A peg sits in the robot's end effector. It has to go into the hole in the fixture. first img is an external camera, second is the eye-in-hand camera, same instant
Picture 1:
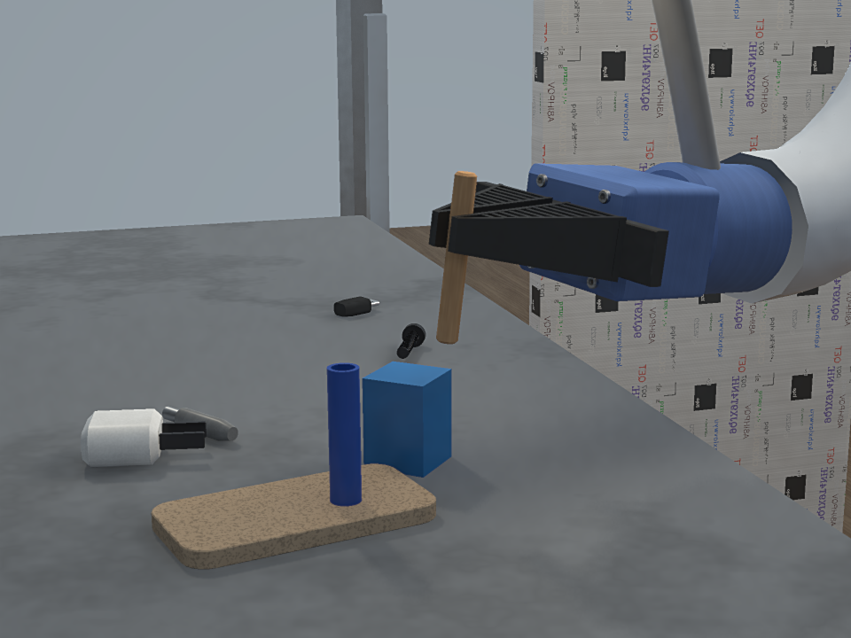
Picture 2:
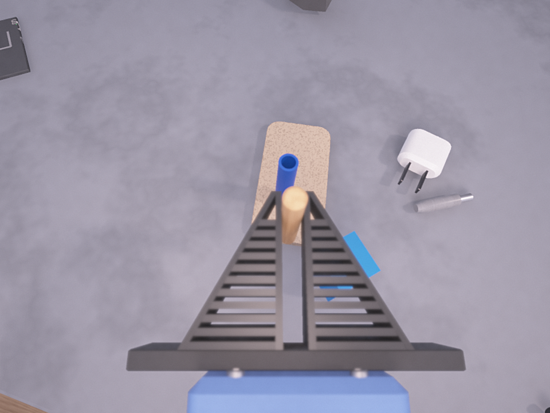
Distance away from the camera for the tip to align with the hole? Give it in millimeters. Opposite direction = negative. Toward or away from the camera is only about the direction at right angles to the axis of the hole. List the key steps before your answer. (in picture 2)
Picture 2: tip at (287, 236), hole at (288, 162)
Picture 1: tip at (446, 342), hole at (343, 367)
Let g be the gap along the axis, d the offset away from picture 2's camera, and s the offset to the right in picture 2
s ≈ 7.1 mm
In picture 2 it looks -34.7 mm out along the axis: 0.51 g + 0.86 d - 0.03 s = -34.7
In picture 1 it looks 8.0 mm out along the axis: 0.96 g - 0.1 d + 0.26 s = 8.0
Solving: g = 2.1 mm, d = -41.3 mm
Answer: 41.3
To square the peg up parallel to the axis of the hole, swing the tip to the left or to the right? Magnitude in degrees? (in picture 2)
1° left
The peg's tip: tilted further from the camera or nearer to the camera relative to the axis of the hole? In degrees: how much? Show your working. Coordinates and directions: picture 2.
If it were straight, the peg would be seen about 18° from end-on
It's seen about 12° from end-on
Its top leans 18 - 12 = 6° nearer to the camera, so its tip points further from the camera
Answer: 6° further
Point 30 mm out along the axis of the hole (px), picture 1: (341, 279)
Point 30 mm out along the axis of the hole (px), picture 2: (294, 128)
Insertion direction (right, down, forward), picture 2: [-0.05, 0.39, 0.92]
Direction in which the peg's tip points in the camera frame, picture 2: [0.00, 0.29, 0.96]
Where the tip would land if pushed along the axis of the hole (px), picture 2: (287, 237)
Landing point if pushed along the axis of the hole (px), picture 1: (446, 348)
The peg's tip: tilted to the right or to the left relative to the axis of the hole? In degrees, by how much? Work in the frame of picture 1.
7° left
